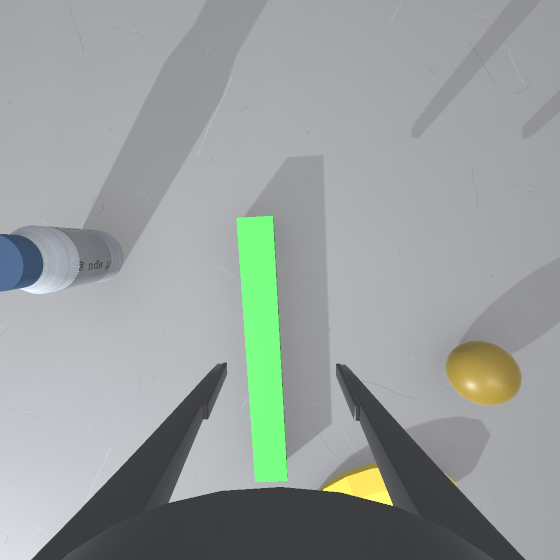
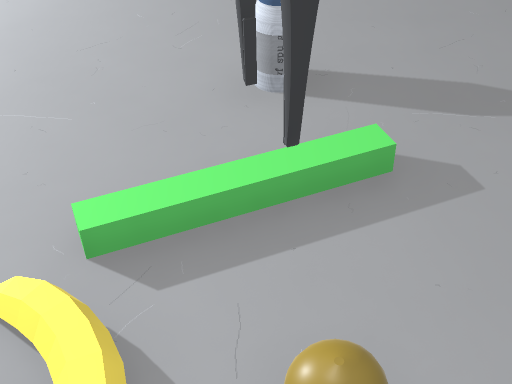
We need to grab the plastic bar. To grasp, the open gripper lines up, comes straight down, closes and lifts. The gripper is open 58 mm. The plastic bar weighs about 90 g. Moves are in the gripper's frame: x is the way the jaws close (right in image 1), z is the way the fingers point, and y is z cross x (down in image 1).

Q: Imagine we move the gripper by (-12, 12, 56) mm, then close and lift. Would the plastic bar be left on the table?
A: No.
